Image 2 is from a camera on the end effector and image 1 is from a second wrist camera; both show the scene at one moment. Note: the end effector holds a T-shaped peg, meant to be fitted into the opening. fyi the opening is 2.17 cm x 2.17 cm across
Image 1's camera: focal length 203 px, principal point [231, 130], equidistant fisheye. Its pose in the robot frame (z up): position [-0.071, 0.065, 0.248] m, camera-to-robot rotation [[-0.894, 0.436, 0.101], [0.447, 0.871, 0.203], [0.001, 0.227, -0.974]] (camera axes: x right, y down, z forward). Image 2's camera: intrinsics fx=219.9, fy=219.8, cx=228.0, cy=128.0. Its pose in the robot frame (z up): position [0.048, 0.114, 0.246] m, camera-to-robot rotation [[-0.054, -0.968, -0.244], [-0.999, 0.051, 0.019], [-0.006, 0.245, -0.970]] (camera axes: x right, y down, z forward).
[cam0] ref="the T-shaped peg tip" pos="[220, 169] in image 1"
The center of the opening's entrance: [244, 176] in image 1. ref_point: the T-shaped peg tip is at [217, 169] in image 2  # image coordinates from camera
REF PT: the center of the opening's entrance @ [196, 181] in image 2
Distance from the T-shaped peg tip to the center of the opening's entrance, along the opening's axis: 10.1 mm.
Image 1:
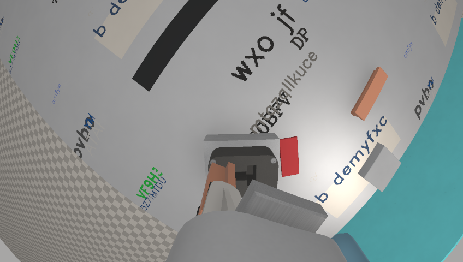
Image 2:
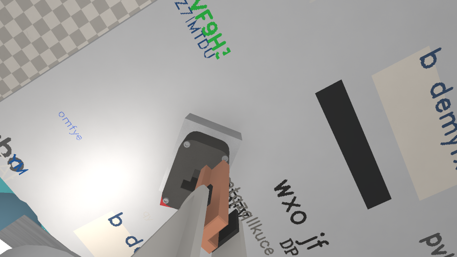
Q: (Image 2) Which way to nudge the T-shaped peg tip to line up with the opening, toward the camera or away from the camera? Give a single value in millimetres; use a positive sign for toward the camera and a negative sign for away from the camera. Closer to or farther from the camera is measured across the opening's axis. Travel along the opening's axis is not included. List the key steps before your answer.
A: Image 2: tip at [217, 169], opening at [196, 181]
Image 1: tip at [220, 169], opening at [244, 176]
Let g be the gap along the axis, d the offset away from image 2's camera, and s the offset to the right in image 2
s ≈ 15.9 mm
In image 2 it looks -13.9 mm out along the axis: 0.48 g + 0.87 d - 0.07 s = -13.9
In image 1 it looks -20.7 mm across the axis (right is positive): 1.0 d - 0.03 s = -20.7
Solving: g = 10.0 mm, d = -20.2 mm
Answer: -20.2
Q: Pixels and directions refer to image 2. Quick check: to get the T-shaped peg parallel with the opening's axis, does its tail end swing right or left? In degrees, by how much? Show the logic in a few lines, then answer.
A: Tip at [217, 169]
50 mm back along its center line: [213, 204]
If it were straight, that would be at [213, 205]
The difference has a component of 0.6 px left
At about 1.67 px/mm, that's 0.6 / 1.67 = 0.4 mm
Its tail end leans asin(0.4 / 50) = 0° that way
Answer: 0°
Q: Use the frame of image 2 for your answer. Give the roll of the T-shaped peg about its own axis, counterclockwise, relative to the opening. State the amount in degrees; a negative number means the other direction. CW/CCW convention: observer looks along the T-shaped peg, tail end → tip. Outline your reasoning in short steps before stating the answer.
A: Across its tip, its midline runs from [210, 162] to [225, 177]
Matched to the opening, that would run from [207, 165] to [228, 173]
So it's rolled about 25° clockwise
Answer: -25
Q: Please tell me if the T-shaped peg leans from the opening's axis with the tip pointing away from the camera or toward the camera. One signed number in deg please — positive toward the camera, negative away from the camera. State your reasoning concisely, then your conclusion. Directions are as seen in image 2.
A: Tip at [217, 169]
50 mm back along its center line: [213, 204]
If it were straight, that would be at [213, 205]
The difference has a component of 0.1 px toward the camera
At about 1.48 px/mm, that's 0.1 / 1.48 = 0.1 mm
Its tail end leans asin(0.1 / 50) = 0° that way
Answer: 0
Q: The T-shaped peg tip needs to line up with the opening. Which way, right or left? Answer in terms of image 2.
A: left
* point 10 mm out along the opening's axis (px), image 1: [245, 180]
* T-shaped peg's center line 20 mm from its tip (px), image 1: [219, 179]
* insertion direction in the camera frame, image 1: [0.00, -0.23, 0.97]
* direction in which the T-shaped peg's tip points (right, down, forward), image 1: [0.00, -0.23, 0.97]
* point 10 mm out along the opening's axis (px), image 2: [194, 187]
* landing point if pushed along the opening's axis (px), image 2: [218, 164]
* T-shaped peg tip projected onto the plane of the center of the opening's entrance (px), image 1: [221, 164]
